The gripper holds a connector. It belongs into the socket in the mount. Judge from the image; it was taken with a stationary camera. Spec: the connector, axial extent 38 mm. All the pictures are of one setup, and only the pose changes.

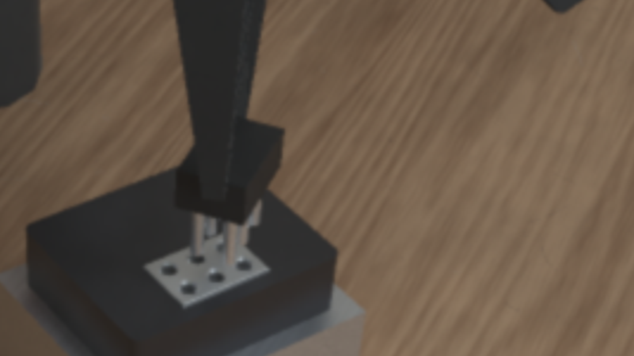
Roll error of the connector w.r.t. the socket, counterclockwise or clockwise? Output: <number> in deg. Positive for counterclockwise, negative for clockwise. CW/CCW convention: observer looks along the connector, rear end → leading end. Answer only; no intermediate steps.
33
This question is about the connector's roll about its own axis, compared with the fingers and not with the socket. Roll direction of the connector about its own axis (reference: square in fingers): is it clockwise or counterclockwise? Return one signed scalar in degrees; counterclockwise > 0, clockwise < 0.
-12
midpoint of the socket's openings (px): [206, 266]
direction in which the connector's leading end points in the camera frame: [-0.02, 0.69, 0.73]

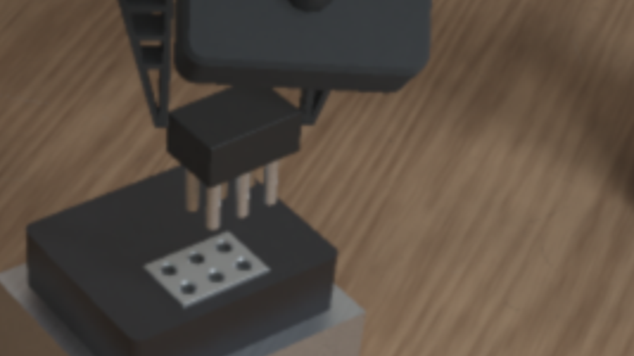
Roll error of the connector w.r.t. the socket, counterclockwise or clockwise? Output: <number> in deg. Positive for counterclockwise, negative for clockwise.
1
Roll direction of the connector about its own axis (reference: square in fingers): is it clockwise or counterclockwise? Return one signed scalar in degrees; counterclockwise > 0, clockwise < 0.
30
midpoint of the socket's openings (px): [206, 266]
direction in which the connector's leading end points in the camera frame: [0.00, 0.69, 0.73]

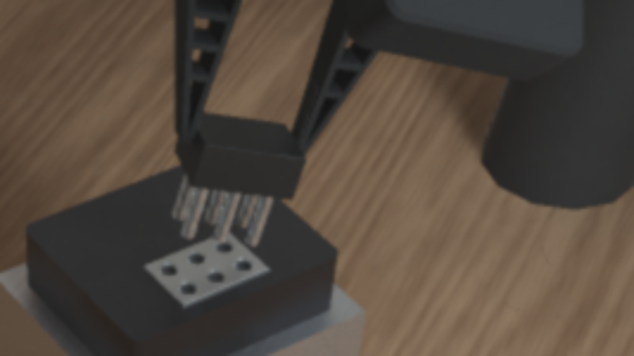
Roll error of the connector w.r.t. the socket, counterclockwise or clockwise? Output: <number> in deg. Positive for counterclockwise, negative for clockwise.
-21
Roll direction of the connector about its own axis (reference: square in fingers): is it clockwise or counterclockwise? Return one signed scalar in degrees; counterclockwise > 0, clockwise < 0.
-3
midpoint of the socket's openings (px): [206, 266]
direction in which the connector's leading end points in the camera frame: [-0.26, 0.77, 0.58]

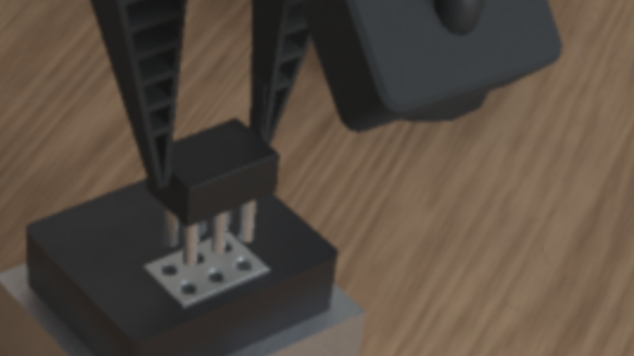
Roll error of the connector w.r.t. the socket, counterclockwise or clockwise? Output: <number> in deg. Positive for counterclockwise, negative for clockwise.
0
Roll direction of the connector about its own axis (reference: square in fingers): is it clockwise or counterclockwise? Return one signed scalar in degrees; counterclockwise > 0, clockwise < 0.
0
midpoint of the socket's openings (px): [206, 266]
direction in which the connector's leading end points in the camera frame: [-0.02, 0.69, 0.73]

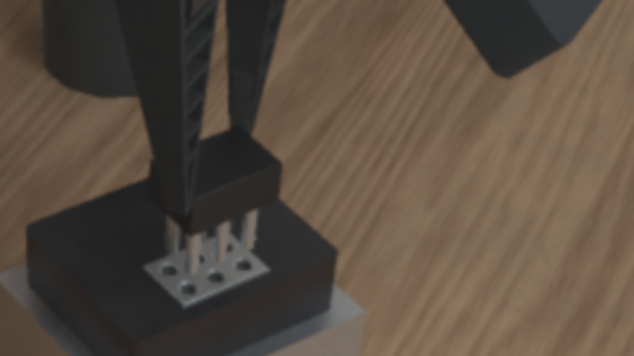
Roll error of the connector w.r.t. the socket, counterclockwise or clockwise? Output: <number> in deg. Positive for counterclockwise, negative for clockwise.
1
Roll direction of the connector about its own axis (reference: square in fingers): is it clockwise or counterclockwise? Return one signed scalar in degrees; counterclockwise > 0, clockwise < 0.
-28
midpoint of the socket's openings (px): [206, 266]
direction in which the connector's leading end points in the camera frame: [-0.03, 0.67, 0.74]

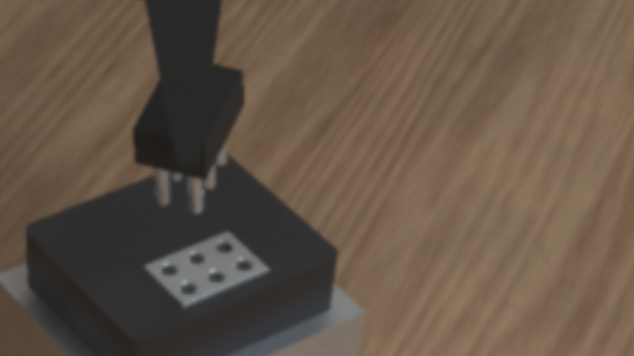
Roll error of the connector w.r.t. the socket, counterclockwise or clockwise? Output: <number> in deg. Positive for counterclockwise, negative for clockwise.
34
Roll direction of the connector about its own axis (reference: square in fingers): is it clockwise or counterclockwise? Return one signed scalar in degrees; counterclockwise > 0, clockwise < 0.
-25
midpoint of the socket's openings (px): [206, 266]
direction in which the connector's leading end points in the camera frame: [0.05, 0.56, 0.82]

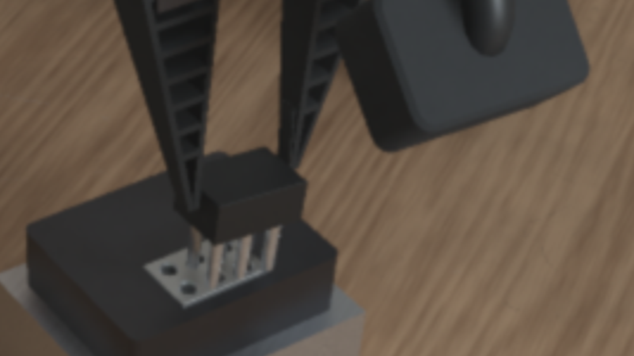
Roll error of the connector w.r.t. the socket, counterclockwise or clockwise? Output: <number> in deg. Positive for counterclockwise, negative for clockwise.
-1
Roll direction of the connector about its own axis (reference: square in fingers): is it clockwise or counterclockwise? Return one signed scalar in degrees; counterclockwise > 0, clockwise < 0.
-1
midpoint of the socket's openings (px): [206, 266]
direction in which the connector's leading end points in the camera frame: [-0.09, 0.74, 0.67]

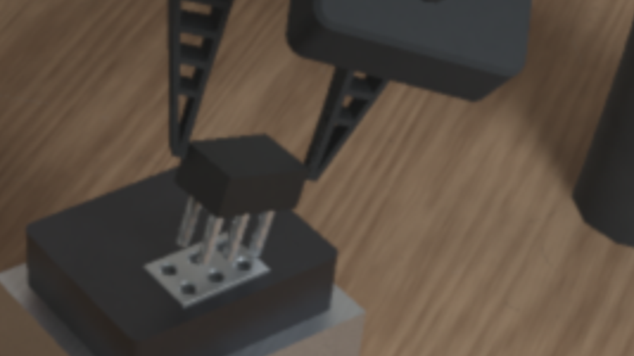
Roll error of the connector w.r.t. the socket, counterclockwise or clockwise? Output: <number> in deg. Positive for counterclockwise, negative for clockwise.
1
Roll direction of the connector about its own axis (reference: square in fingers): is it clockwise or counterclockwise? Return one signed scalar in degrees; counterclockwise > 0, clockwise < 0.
29
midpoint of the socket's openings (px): [206, 266]
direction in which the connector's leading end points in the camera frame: [-0.25, 0.78, 0.58]
